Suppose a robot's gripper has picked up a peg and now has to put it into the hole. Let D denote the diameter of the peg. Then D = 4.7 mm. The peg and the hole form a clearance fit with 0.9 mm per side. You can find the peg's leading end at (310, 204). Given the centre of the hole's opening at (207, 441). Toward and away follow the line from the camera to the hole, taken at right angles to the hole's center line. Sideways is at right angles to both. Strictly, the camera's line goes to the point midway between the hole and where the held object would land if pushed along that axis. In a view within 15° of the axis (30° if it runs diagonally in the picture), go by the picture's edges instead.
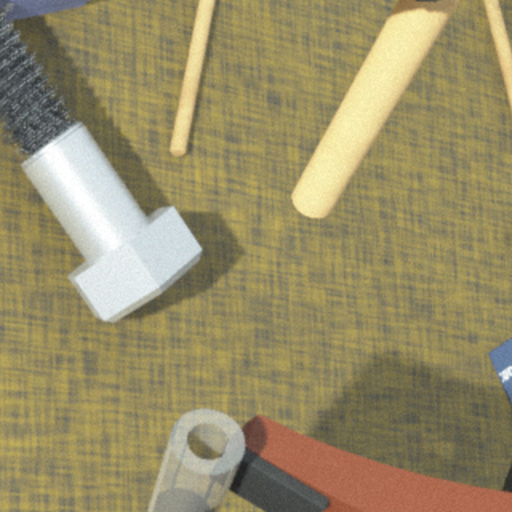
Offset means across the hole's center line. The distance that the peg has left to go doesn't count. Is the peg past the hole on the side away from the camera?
No
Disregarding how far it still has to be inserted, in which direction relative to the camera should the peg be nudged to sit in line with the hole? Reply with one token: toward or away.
away
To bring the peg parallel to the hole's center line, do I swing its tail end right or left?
left
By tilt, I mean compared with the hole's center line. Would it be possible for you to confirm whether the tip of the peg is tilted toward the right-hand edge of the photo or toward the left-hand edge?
It is tilted toward the left-hand edge.
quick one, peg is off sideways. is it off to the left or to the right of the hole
to the right
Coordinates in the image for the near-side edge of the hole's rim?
(201, 458)
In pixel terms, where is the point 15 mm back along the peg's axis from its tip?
(367, 106)
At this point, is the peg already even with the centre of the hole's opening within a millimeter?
no
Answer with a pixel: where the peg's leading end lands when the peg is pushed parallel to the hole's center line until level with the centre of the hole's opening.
(214, 454)
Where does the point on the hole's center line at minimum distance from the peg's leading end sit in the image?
(299, 187)
